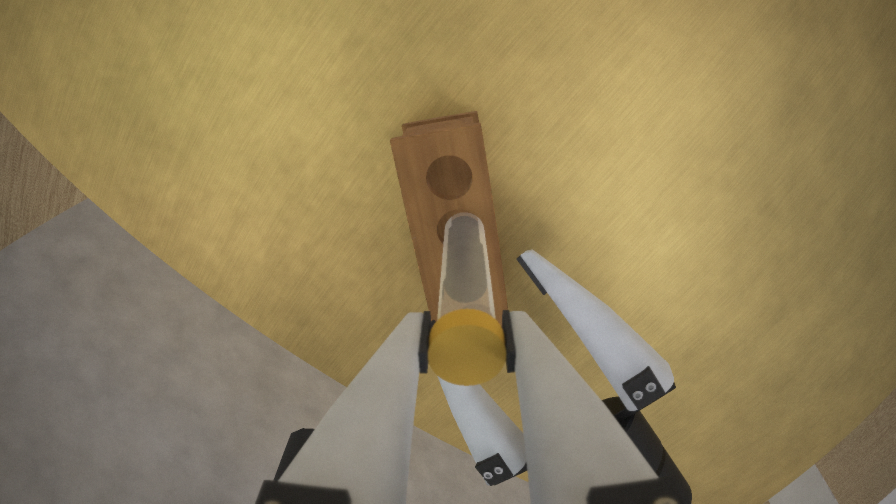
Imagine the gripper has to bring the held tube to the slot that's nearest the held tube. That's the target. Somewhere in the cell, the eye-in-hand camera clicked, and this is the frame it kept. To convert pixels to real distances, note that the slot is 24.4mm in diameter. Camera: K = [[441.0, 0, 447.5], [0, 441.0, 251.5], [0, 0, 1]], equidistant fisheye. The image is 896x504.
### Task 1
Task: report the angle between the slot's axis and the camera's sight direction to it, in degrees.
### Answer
23
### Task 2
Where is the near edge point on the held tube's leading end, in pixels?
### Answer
(464, 213)
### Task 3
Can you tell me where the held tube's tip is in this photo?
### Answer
(464, 230)
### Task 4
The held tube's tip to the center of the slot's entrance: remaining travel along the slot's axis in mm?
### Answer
3 mm
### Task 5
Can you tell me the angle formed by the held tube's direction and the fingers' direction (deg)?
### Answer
0
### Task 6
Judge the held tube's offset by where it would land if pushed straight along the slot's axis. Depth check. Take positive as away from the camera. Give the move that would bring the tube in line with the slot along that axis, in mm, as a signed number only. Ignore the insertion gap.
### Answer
+1
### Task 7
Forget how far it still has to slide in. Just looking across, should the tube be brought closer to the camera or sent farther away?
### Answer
farther away
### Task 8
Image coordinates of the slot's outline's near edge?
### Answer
(458, 209)
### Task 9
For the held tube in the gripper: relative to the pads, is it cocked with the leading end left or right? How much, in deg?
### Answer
0 degrees
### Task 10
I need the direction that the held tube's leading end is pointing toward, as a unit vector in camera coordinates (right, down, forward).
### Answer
[0.02, -0.42, 0.91]
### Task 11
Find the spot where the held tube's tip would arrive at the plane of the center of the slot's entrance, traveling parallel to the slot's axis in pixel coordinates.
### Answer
(464, 228)
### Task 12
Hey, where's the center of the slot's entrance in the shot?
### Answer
(458, 230)
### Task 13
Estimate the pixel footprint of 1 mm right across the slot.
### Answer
1.8
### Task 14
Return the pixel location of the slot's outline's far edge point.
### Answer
(459, 250)
